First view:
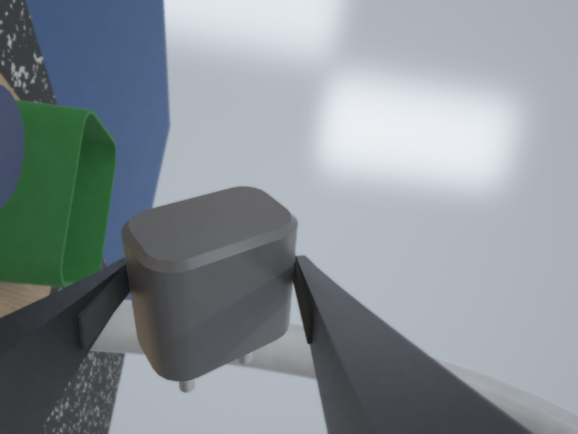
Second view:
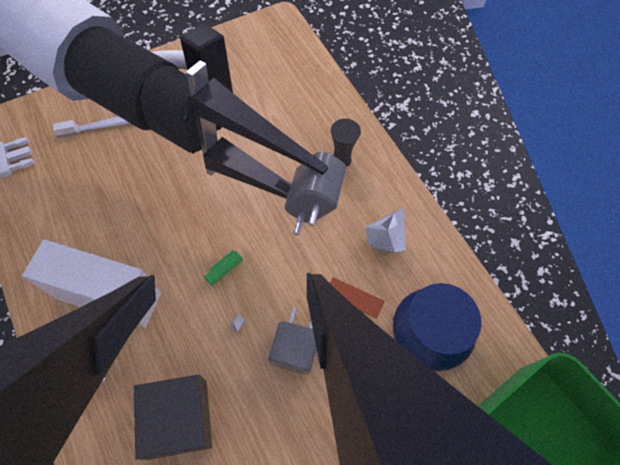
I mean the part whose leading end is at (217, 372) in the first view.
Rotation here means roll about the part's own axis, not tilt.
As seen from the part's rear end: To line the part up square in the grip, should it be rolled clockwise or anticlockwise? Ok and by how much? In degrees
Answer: 32 degrees clockwise
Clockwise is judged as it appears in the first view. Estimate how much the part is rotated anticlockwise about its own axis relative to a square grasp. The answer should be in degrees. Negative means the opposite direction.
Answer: 32
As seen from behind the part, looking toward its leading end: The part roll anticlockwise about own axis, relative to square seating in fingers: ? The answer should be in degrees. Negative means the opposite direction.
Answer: 32
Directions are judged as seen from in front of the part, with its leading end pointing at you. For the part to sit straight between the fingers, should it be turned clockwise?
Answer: no
